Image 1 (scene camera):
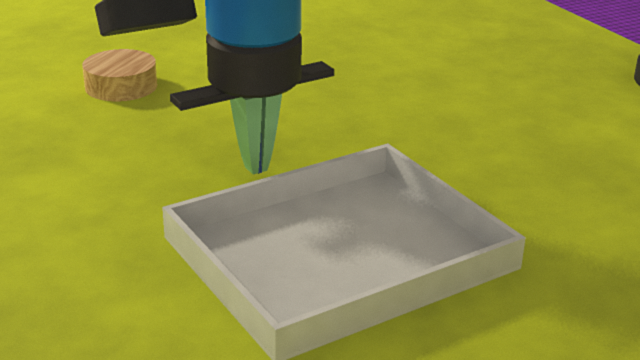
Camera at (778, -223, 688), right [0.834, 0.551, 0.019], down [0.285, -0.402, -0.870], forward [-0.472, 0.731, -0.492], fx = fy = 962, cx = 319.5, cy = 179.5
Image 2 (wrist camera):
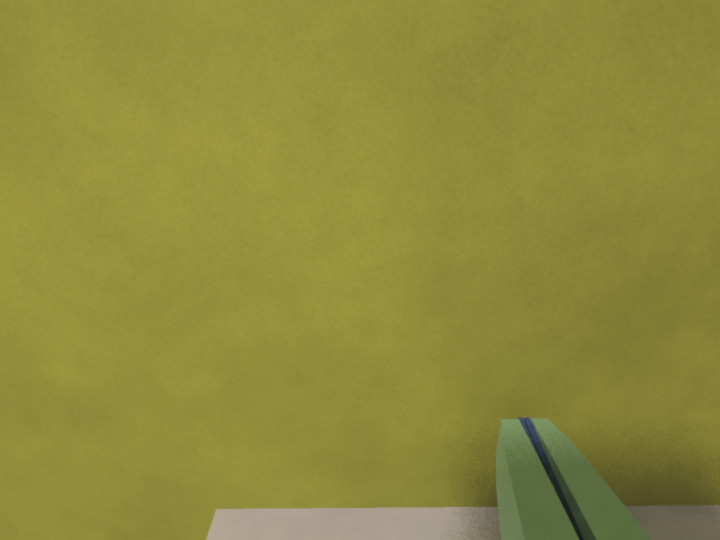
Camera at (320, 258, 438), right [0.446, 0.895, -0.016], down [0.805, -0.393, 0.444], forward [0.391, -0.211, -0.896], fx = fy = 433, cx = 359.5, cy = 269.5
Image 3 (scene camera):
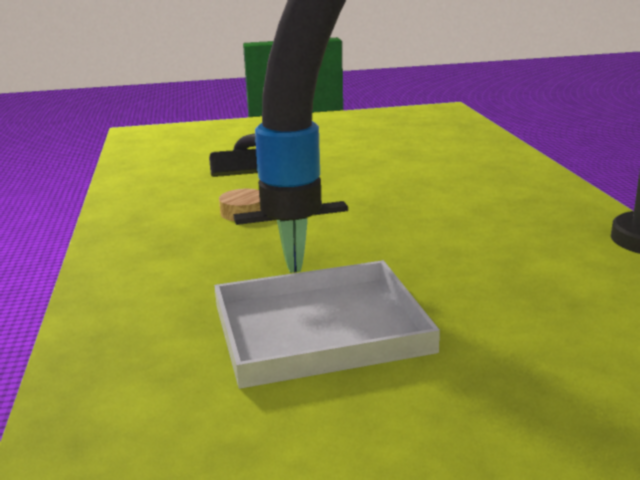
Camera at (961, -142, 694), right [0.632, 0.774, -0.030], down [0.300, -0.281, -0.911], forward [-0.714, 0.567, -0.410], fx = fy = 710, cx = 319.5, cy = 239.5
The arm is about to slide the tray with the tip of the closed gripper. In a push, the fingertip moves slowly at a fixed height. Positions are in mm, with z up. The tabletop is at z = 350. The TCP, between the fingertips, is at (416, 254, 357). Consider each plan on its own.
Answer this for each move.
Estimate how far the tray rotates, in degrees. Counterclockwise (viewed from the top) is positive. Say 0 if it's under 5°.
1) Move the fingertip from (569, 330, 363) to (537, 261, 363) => 0
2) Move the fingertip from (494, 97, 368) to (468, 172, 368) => -17
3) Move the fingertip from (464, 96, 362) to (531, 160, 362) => 15
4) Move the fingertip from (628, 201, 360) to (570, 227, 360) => 10
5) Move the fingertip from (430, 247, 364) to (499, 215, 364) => 0
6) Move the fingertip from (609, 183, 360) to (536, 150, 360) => -19
